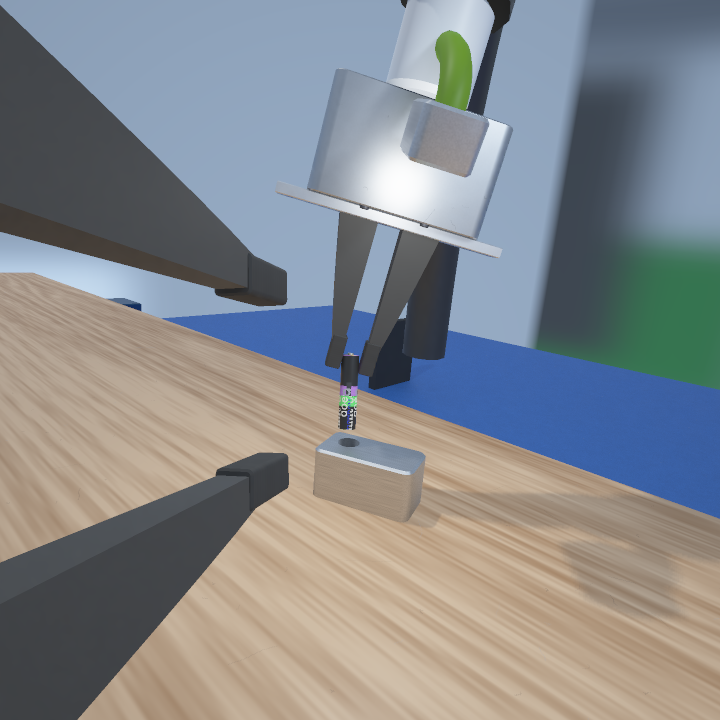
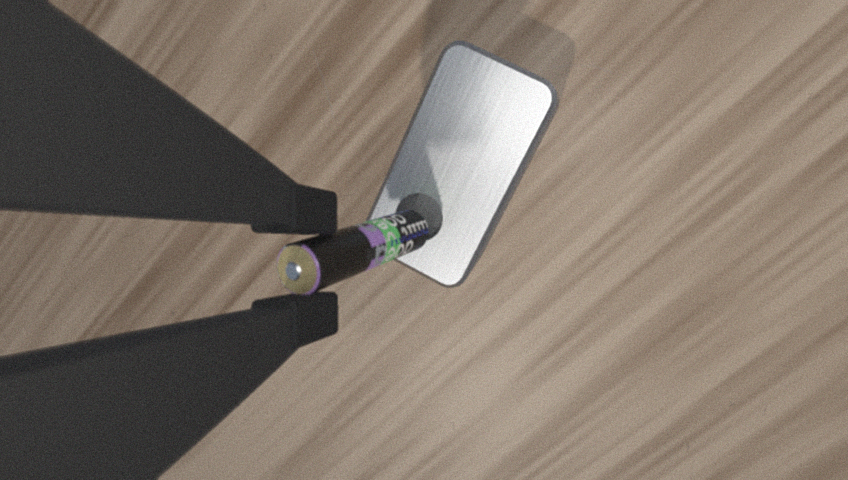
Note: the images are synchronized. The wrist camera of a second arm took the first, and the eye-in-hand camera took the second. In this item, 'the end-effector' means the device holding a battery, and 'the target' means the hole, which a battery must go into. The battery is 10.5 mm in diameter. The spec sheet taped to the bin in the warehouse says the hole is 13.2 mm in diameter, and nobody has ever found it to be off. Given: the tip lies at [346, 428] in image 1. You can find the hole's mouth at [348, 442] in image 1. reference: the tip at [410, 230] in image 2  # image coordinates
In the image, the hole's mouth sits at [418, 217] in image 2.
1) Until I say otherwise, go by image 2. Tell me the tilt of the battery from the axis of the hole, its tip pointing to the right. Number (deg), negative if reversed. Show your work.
Tip at [410, 230]
30 mm back along its center line: [340, 254]
If it were straight, that would be at [373, 255]
The difference has a component of 34.5 px to the left
At about 4.56 px/mm, that's 34.5 / 4.56 = 7.6 mm
Its back end leans asin(7.6 / 30) = 15° that way, so its tip points to the right
=> 15
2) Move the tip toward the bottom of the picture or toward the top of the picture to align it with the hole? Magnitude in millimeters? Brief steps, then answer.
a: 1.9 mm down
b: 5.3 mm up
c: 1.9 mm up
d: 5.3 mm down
Tip at [410, 230], hole at [418, 217]
Gap along the axis ≈ 8.6 mm
Pushed straight in, it lands at [419, 224]
Its miss has a component of 6.9 px toward the bottom of the picture
Scale that way ≈ 3.7 px/mm
Offset = 6.9 / 3.7 = 1.9 mm
=> c
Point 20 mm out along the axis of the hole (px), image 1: [351, 411]
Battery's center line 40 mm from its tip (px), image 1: [350, 361]
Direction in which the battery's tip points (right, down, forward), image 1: [-0.05, 1.00, 0.00]
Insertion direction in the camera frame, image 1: [-0.08, 0.97, 0.25]
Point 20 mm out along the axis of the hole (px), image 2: [397, 230]
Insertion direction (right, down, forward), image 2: [0.24, -0.19, 0.95]
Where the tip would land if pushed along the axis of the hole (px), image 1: [345, 442]
